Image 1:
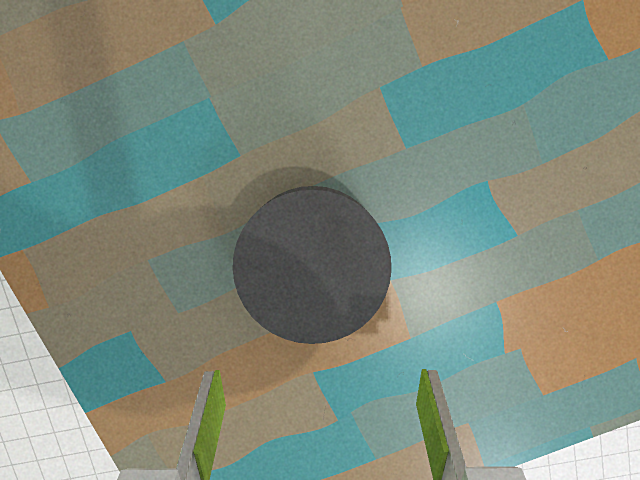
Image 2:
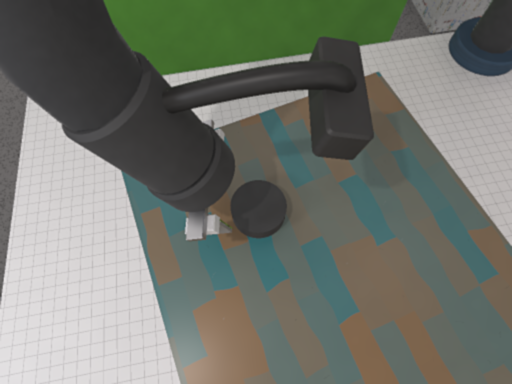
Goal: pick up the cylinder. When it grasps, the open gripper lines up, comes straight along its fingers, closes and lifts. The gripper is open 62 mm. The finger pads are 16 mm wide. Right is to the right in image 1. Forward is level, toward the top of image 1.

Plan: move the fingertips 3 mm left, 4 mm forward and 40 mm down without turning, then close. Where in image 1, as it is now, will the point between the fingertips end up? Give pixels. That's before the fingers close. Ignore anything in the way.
(314, 328)

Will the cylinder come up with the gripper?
No.
